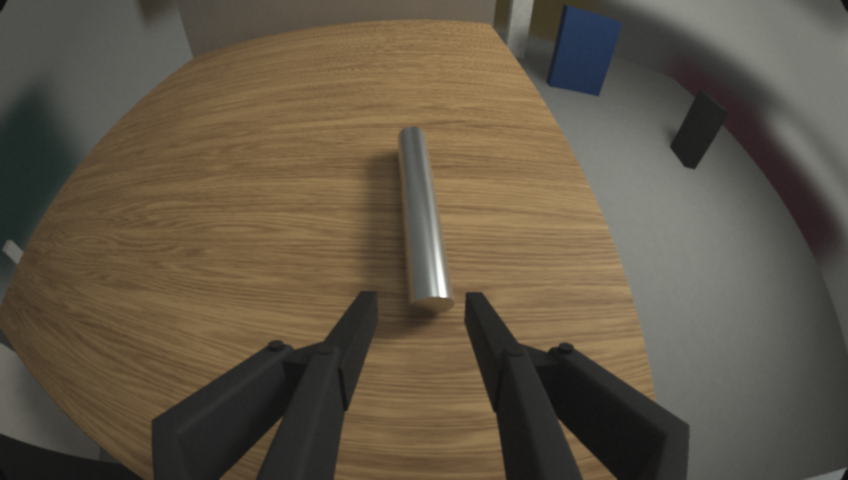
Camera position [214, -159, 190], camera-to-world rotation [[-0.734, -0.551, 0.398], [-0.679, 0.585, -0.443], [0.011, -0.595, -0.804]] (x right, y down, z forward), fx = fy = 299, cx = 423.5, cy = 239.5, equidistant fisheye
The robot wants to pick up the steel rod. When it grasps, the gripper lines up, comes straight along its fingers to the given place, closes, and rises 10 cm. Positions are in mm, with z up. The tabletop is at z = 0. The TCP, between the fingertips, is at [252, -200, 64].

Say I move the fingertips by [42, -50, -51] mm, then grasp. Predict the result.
It swings in the fingers, since they grip too far from its center of mass.

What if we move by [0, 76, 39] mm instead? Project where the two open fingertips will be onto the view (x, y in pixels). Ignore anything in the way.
[201, 399] and [309, 425]

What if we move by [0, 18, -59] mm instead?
[369, 362] and [433, 364]

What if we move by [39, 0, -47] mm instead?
[345, 297] and [407, 299]

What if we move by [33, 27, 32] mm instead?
[266, 263] and [360, 266]
